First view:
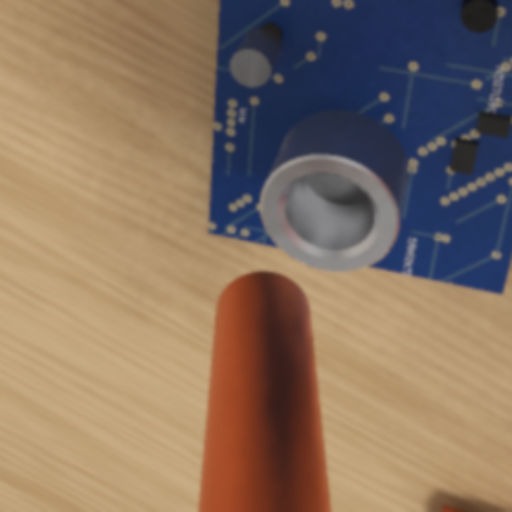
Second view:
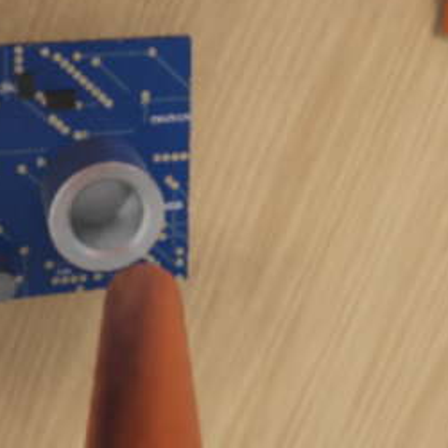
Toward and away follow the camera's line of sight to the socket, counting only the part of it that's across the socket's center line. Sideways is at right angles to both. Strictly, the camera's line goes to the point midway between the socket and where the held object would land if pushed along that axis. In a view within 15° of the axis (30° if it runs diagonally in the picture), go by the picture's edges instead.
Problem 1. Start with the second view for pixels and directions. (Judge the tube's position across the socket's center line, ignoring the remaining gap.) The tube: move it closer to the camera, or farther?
Closer
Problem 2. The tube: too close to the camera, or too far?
Too far
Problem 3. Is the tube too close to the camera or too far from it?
Too far
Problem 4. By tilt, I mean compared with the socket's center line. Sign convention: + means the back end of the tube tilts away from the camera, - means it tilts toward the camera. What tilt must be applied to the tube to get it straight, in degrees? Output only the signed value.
+17
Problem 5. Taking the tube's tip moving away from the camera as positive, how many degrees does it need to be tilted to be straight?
-17°
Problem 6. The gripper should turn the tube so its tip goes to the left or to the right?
So the tip goes to the left.
